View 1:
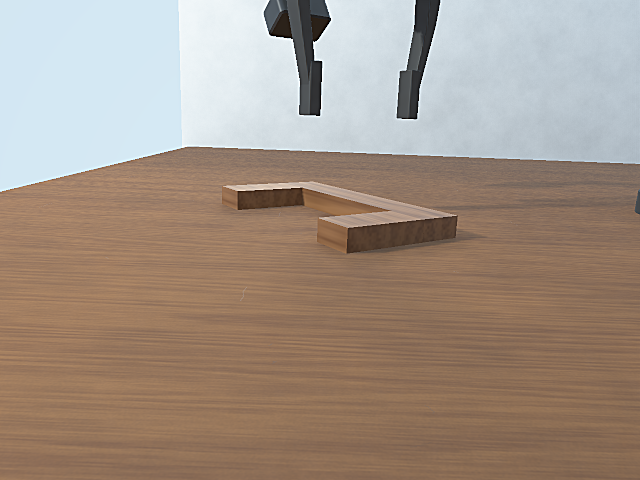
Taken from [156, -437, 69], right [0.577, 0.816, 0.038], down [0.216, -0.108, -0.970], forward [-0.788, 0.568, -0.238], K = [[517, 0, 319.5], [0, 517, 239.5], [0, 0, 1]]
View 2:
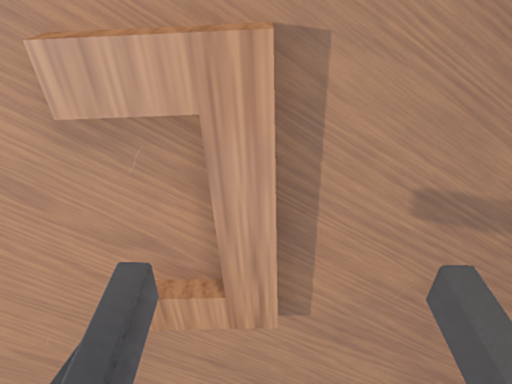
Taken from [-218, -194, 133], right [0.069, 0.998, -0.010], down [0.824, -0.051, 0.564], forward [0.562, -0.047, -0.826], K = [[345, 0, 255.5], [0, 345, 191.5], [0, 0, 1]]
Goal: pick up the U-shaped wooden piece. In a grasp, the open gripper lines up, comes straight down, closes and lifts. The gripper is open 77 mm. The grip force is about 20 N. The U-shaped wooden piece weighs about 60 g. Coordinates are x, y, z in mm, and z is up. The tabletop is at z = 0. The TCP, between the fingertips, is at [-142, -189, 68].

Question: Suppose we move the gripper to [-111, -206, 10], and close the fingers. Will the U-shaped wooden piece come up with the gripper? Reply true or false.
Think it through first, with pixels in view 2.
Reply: Open fingertips: [165, 231] and [328, 233]
Their height above the table: 10 mm
Way in: clear.
The fingers overlap it by 4 mm from their tips.
Width at the pads: 27 mm
Once gripped, the pads press on it head-on.
Weight: about 60 g
Center of mass: [210, 214], 19 mm horizontally from the middle of where it's gripped
The pads can hold that.
Answer: true
